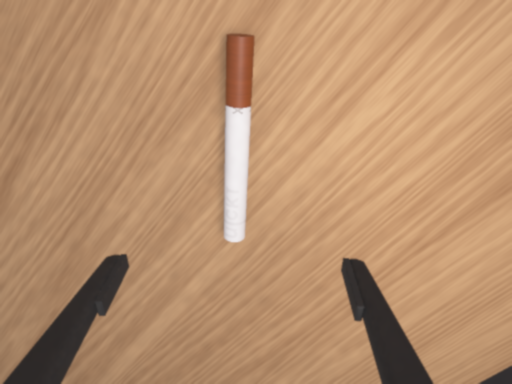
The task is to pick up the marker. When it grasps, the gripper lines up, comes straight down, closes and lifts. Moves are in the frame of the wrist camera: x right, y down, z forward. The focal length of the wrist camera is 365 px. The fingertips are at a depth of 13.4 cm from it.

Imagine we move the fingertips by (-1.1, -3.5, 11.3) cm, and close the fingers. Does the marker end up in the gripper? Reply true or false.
false

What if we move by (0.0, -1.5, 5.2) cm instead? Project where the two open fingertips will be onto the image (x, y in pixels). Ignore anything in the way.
(164, 212) and (317, 214)

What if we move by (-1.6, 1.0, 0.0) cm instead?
(84, 287) and (296, 291)
